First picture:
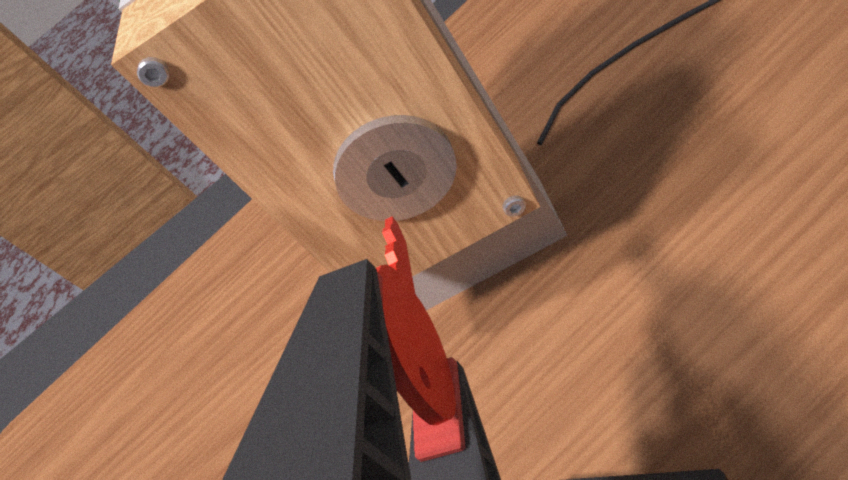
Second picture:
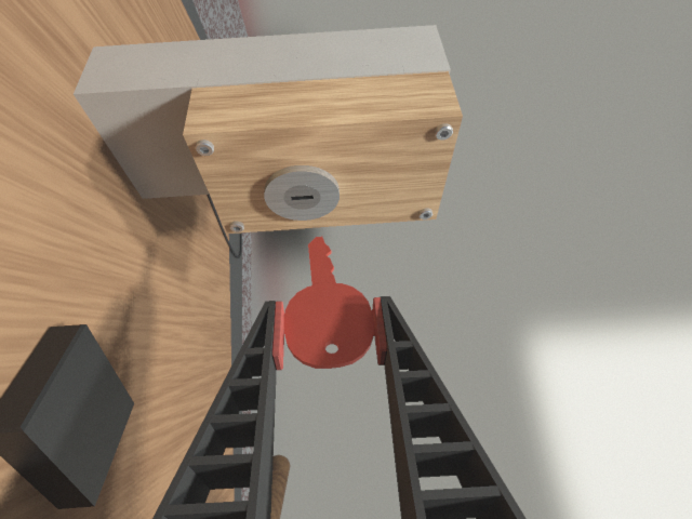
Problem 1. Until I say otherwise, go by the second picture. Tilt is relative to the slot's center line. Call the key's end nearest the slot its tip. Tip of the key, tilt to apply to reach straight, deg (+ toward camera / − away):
2°
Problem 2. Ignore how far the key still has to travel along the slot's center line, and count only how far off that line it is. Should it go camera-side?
No.
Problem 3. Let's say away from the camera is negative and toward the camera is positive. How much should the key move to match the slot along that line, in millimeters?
-2 mm
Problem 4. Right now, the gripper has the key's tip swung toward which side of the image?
Left
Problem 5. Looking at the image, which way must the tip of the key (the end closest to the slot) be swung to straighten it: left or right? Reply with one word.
right
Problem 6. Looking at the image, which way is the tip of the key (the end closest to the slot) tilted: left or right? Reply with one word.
left
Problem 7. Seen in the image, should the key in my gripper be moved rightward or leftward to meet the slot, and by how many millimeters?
Leftward, 6 mm
